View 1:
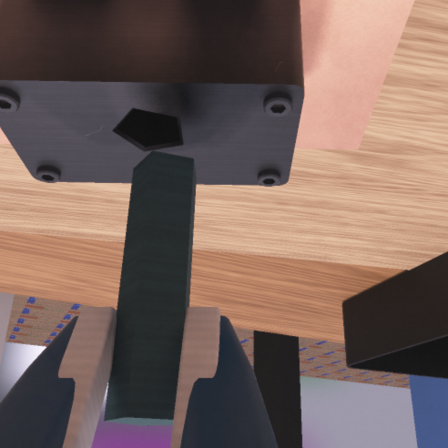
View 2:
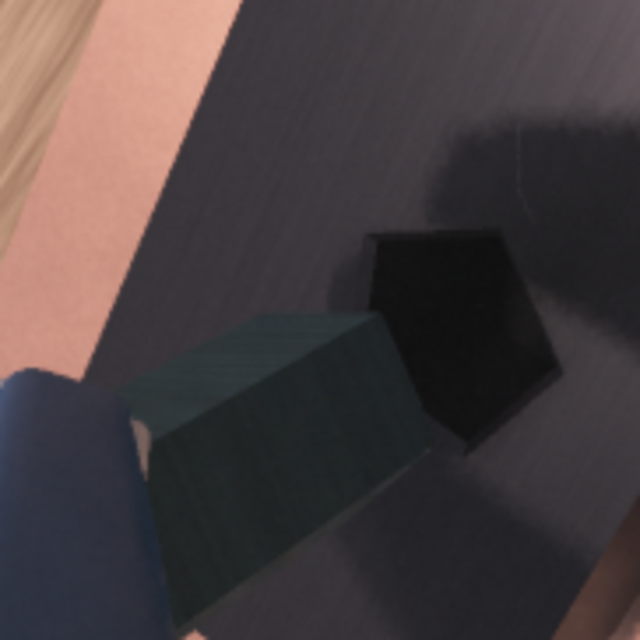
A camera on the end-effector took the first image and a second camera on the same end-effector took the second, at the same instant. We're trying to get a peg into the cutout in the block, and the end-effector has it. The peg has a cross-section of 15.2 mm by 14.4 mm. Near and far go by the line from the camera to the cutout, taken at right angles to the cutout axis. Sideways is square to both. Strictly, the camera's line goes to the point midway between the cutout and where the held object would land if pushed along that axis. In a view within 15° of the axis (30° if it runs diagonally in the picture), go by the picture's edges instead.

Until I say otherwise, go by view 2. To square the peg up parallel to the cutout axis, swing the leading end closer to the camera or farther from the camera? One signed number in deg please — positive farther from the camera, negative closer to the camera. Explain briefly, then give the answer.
Leading end at (334, 405)
20 mm back along its center line: (168, 508)
If it were straight, that would be at (168, 508)
The difference has a component of 0.0 px farther from the camera
At about 12.8 px/mm, that's 0.0 / 12.8 = 0.0 mm
Its back end leans asin(0.0 / 20) = 0° that way
Final answer: 0

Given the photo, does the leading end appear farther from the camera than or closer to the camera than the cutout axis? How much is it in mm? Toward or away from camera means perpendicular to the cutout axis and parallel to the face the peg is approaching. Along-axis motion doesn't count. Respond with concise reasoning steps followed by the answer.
View 2: leading end at (334, 405), cutout at (445, 334)
View 1: leading end at (167, 169), cutout at (150, 131)
Let g be the gap along the axis, d the offset away from view 2's camera, and s the offset downward in view 2
s ≈ 0.1 mm
In view 2 it looks 8.9 mm out along the axis: 0.53 g + 0.85 d = 8.9
In view 1 it looks 8.1 mm out along the axis: 0.82 g + 0.15 d - 0.56 s = 8.1
Solving: g = 9.1 mm, d = 4.8 mm
Final answer: 4.8 mm farther

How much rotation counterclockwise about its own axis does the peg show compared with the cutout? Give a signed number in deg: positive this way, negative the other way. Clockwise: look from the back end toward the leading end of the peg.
0

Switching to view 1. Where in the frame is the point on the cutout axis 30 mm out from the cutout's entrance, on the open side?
(138, 247)

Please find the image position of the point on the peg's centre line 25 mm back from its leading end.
(159, 269)

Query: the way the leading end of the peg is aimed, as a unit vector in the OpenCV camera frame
[0.02, -0.90, 0.43]

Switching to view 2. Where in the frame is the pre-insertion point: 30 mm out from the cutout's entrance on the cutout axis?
(213, 478)

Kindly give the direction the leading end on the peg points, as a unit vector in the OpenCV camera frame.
[0.51, -0.23, 0.83]

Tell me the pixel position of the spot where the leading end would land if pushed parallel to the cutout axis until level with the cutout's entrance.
(396, 366)

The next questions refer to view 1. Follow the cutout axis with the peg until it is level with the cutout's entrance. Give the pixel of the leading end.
(170, 136)
